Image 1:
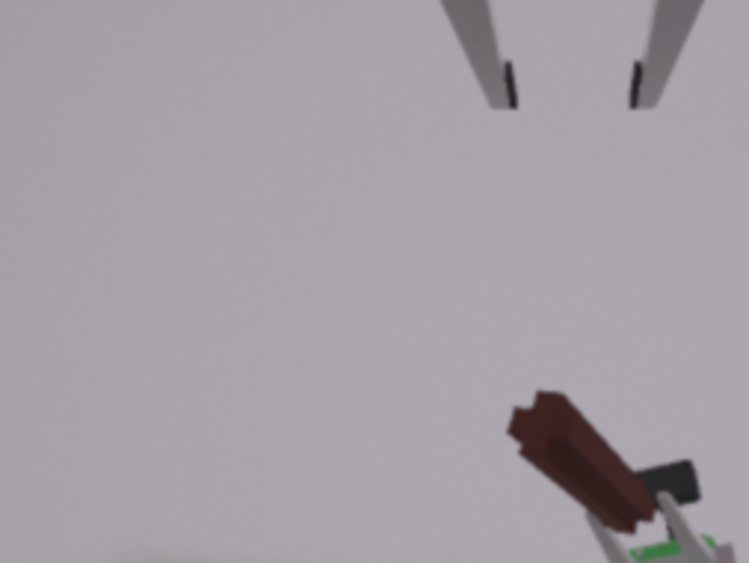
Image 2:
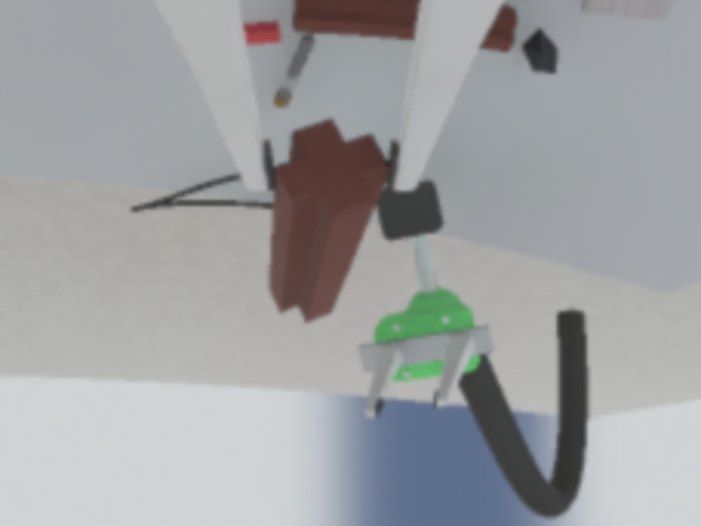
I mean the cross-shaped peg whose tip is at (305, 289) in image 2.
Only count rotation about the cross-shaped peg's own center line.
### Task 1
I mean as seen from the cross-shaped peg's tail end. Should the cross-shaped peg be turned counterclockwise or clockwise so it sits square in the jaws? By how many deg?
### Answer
Clockwise, 23°

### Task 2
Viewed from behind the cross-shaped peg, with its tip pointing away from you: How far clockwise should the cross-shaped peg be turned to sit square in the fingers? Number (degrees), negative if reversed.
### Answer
23

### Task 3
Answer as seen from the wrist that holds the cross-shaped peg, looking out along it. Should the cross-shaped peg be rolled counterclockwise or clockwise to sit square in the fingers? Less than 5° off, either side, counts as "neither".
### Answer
Clockwise
